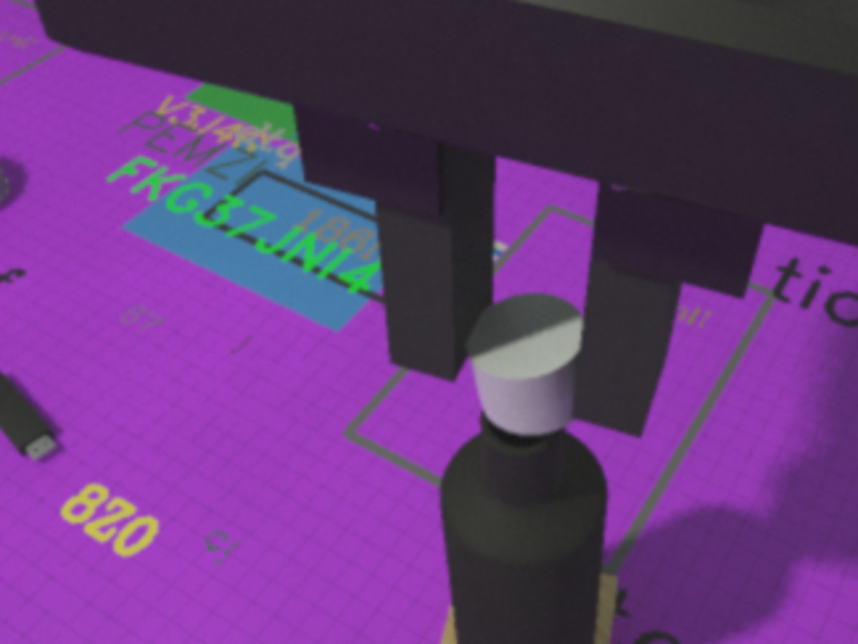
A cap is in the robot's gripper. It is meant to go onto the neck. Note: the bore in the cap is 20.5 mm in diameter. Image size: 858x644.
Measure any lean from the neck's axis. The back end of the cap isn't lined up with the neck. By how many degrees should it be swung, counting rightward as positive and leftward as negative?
+8°
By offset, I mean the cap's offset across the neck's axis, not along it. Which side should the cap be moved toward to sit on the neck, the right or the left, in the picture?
left
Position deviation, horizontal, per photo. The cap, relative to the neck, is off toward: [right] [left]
Right
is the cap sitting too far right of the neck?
yes
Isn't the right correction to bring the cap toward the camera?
No
